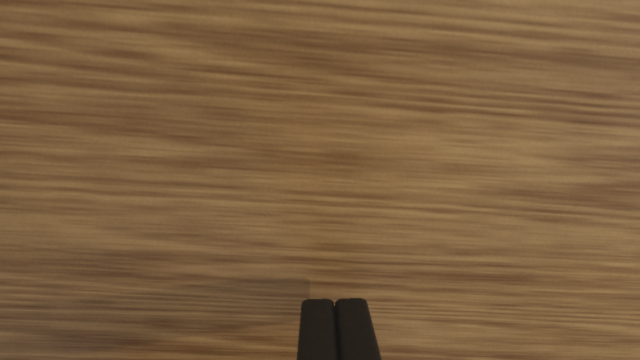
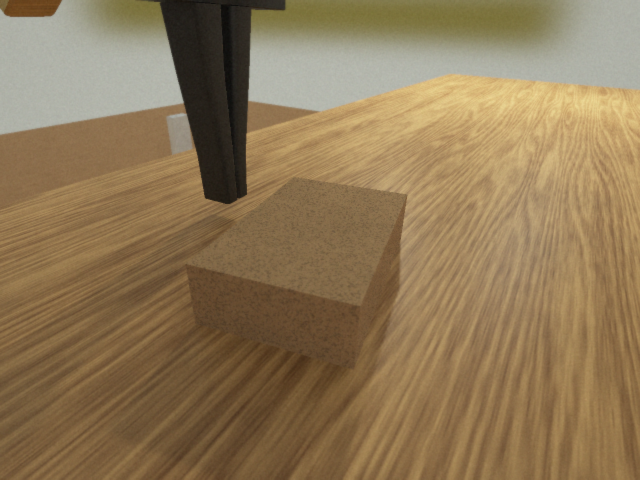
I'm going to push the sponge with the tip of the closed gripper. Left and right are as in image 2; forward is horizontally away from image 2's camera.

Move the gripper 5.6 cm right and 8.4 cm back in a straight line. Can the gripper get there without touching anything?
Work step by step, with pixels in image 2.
Path of the gripper's tip: (226, 195) to (317, 277)
Height above the table: 1.1 cm to 1.1 cm
After 4.0 cm, a finger hits the sponge at (277, 190).
Answer: No.
